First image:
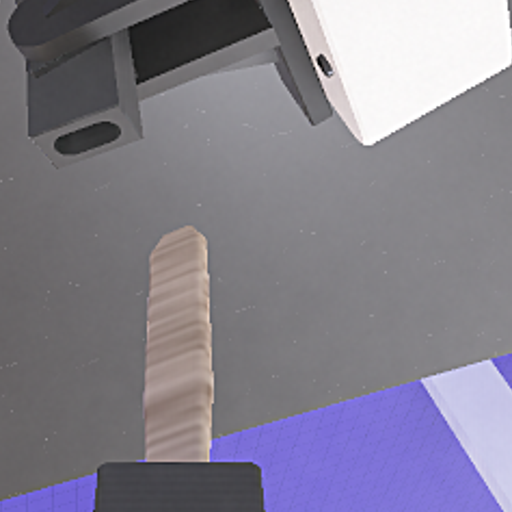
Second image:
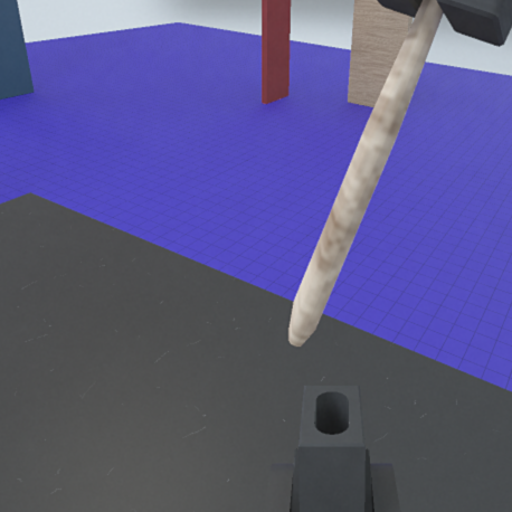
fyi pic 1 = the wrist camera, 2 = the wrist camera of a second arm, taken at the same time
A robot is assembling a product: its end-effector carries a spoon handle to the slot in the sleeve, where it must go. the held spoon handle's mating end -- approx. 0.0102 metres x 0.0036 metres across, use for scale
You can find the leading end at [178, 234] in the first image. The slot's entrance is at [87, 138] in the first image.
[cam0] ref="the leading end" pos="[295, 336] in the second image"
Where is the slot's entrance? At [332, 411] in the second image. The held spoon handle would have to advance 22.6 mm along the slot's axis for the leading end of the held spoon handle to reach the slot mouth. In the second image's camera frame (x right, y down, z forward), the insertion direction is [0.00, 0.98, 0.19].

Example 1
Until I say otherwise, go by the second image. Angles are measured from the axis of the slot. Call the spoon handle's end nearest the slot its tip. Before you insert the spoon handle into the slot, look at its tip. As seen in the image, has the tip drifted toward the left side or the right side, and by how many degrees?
The left side, 22 degrees

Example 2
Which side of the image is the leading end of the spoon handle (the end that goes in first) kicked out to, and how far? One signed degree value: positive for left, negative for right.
22°
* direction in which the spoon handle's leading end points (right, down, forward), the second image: [-0.37, 0.91, 0.17]

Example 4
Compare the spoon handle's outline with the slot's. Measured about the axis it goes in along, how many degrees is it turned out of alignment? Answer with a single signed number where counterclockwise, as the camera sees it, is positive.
+5 degrees
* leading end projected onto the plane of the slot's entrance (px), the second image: [297, 459]
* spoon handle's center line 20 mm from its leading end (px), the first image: [178, 316]
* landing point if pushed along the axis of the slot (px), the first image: [161, 133]
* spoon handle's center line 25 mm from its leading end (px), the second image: [353, 195]
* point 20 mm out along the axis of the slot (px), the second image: [332, 315]

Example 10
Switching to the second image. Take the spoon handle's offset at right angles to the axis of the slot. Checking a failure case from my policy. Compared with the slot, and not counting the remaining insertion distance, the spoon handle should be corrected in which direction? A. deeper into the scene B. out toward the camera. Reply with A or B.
A
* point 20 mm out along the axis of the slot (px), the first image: [95, 229]
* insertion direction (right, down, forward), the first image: [-0.14, -0.72, 0.67]

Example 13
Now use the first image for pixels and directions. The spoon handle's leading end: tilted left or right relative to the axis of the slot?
right

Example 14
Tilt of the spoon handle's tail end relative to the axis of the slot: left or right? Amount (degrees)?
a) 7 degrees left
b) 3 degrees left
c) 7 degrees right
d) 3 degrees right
a
